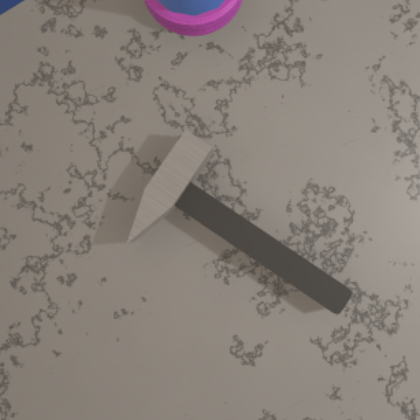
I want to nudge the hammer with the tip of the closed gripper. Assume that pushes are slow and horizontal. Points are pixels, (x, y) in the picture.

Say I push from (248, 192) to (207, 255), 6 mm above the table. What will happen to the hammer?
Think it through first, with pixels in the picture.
In the picture, it goes mostly down.
The center of mass is at (181, 188).
The push's line passes right of the center of mass.
Pushing down, right of the center of mass, turns it clockwise.
Answer: It slides, and turns clockwise by about 50° (seen from above).
